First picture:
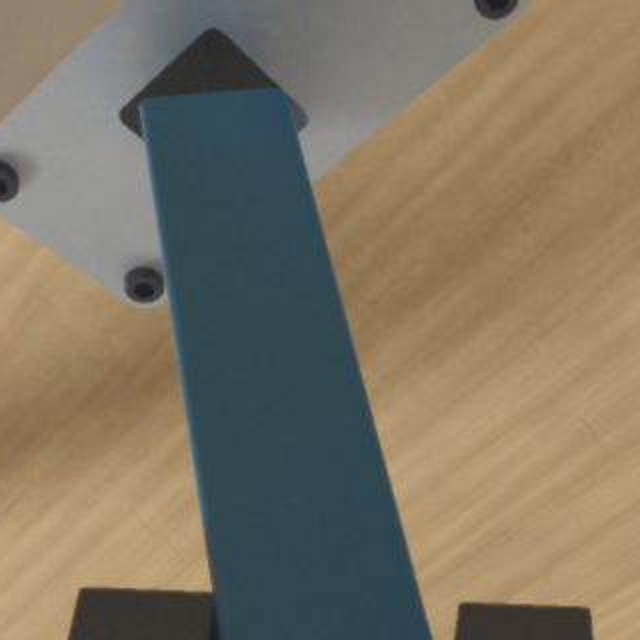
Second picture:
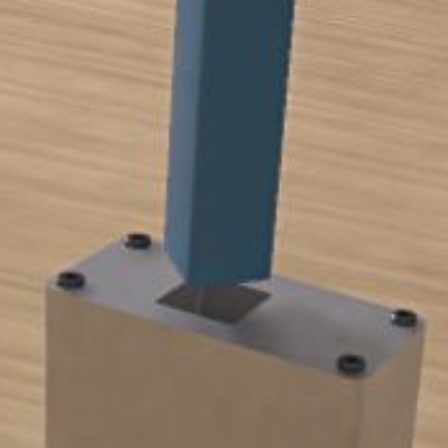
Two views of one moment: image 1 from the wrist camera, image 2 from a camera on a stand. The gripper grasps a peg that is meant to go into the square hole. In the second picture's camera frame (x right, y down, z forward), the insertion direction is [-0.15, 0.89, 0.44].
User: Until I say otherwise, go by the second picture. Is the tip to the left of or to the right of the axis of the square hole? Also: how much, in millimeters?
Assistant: 0 mm
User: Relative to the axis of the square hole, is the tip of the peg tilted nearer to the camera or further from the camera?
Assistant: further
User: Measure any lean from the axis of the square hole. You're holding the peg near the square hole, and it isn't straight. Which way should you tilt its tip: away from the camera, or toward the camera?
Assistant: toward
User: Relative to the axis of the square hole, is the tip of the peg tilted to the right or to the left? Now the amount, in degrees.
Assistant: left, 1°
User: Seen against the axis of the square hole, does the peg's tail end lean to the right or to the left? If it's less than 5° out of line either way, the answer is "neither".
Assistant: neither
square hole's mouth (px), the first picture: (215, 117)
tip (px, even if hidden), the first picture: (218, 153)
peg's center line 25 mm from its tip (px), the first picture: (241, 263)
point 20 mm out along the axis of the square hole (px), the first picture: (222, 198)
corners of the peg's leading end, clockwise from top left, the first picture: (142, 99), (282, 88), (287, 202), (160, 214)
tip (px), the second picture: (216, 264)
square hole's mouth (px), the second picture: (215, 298)
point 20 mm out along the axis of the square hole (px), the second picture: (219, 224)
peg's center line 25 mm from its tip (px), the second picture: (223, 173)
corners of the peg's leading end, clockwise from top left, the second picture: (164, 249), (242, 242), (269, 280), (190, 288)
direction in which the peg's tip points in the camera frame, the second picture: [-0.17, 0.85, 0.49]
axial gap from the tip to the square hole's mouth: 9 mm
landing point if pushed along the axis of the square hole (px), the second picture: (215, 298)
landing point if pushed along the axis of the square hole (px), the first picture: (215, 117)
